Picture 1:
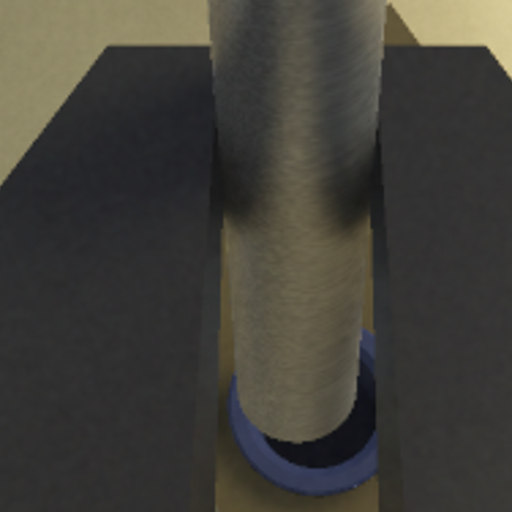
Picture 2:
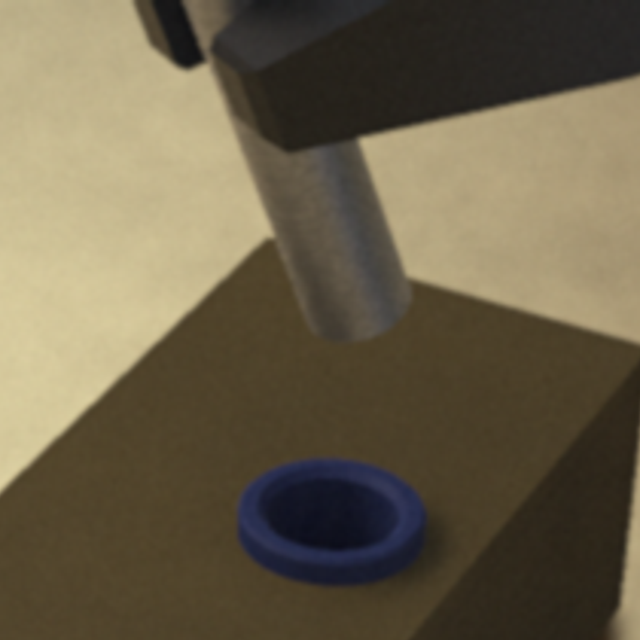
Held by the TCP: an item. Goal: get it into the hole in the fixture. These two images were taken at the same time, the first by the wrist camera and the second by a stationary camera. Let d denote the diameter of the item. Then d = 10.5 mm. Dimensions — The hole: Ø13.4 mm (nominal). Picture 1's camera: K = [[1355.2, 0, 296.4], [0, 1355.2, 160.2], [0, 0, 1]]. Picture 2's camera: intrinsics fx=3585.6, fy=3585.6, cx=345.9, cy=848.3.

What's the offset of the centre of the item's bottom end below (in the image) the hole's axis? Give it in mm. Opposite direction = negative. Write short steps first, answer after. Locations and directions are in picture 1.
Leading end at (296, 386), hole at (316, 403)
Gap along the axis ≈ 24.1 mm
Pushed straight in, it lands at (301, 410)
Its miss has a component of 6.9 px toward the bottom of the picture
Scale that way ≈ 9.64 px/mm
Offset = 6.9 / 9.64 = 0.7 mm
Answer: 0.7

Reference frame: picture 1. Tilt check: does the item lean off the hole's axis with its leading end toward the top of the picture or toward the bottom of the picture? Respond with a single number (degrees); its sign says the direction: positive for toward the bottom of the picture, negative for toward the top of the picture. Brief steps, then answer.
Leading end at (296, 386)
30 mm back along its center line: (296, 190)
If it were straight, that would be at (287, 341)
The difference has a component of 156.2 px toward the top of the picture
At about 14.42 px/mm, that's 156.2 / 14.42 = 10.8 mm
Its upper end leans asin(10.8 / 30) = 21° that way, so its leading end points toward the bottom of the picture
Answer: 21
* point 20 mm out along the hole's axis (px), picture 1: (315, 383)
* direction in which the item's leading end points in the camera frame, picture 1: [0.00, 0.59, 0.81]
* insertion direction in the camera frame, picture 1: [0.02, 0.26, 0.96]
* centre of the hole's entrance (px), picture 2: (332, 508)
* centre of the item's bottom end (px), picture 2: (359, 304)
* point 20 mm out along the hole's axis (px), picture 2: (341, 335)
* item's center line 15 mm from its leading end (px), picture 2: (314, 185)
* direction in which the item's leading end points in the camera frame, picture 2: [0.27, 0.63, 0.73]
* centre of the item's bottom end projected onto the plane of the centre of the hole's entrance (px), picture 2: (347, 514)
